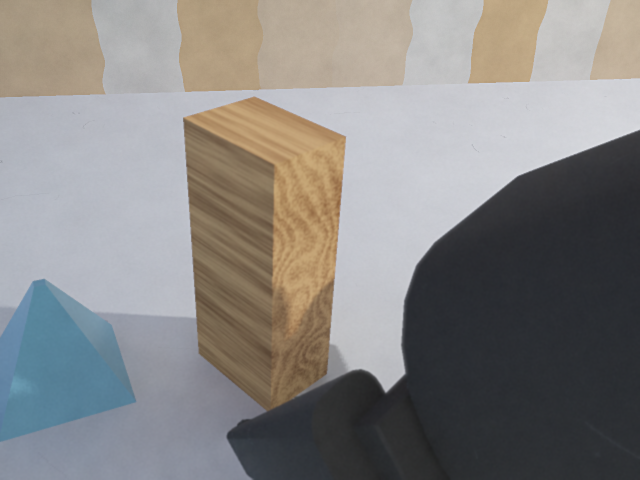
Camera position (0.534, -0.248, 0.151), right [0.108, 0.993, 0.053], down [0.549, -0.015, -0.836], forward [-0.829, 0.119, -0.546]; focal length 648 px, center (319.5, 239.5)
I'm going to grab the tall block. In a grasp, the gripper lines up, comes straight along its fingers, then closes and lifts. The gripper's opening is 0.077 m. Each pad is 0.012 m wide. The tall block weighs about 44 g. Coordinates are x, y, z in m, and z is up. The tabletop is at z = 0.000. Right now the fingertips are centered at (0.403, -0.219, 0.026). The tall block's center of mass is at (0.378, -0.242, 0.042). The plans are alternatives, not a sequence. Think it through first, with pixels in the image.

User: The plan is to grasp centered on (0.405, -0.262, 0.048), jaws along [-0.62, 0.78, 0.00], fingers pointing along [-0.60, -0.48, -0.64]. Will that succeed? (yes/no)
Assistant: Open fingertips: (36, 378) and (299, 247)
Their height above the table: 0.048 m
Way in: a finger hits the tall block at (323, 217).
Answer: no

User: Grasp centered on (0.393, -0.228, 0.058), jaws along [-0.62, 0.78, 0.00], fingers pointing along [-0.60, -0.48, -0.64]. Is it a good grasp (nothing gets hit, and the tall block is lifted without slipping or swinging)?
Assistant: Open fingertips: (200, 301) and (411, 195)
Their height above the table: 0.058 m
Way in: clear.
The fingers overlap it by 0.001 m from their tips.
They meet a corner or a slope.
That's too steep for friction to hold.
Answer: No.
